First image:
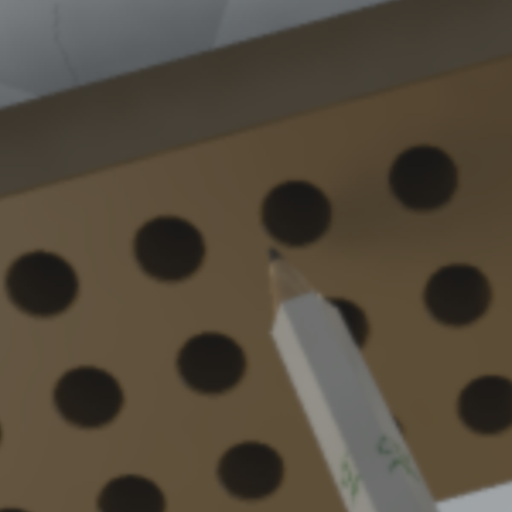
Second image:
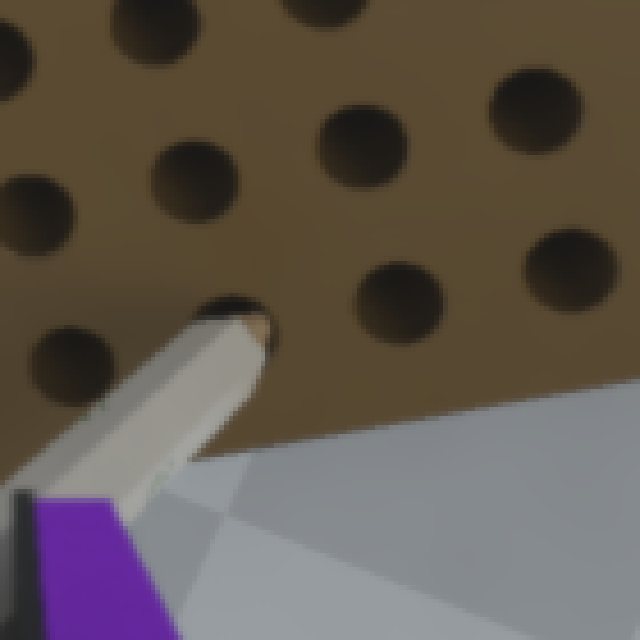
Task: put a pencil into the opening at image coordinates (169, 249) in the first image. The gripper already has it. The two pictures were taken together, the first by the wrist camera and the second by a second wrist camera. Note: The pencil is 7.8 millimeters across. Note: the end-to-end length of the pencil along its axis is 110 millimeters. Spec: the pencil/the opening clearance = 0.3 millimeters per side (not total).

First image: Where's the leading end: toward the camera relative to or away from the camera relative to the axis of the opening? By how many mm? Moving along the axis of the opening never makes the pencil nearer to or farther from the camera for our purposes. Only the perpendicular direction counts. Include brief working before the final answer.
The first image: leading end at (271, 249), opening at (169, 249)
The second image: leading end at (266, 316), opening at (399, 306)
Let g be the gap along the axis, d the offset away from the first image's camera, and s the offset to the right in the first image
s ≈ 11.9 mm
In the first image it looks -3.0 mm out along the axis: 0.37 g + 0.93 d - 0.07 s = -3.0
In the second image it looks -1.0 mm out along the axis: 0.38 g - 0.83 d - 0.4 s = -1.0
Solving: g = 2.6 mm, d = -3.4 mm
Answer: toward, 3.4 mm
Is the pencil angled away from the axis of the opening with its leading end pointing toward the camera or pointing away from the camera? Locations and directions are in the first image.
toward
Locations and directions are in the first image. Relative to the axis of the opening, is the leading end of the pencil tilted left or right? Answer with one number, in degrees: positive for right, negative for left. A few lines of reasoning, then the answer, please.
Leading end at (271, 249)
50 mm back along its center line: (386, 496)
If it were straight, that would be at (252, 443)
The difference has a component of 144.6 px right
At about 10.64 px/mm, that's 144.6 / 10.64 = 13.6 mm
Its back end leans asin(13.6 / 50) = 16° that way, so its leading end points left
Answer: -16
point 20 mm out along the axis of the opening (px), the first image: (152, 314)
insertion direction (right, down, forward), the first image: [-0.10, -0.39, 0.92]
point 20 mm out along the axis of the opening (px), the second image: (416, 393)
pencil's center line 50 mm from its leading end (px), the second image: (112, 462)
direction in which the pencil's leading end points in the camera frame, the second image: [0.39, -0.08, 0.92]
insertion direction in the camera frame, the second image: [0.15, -0.24, 0.96]
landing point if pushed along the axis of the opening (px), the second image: (266, 305)
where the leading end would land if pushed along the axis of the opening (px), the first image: (272, 242)
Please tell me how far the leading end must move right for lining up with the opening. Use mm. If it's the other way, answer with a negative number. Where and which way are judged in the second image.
12.3
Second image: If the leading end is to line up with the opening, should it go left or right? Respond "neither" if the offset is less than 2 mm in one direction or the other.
right
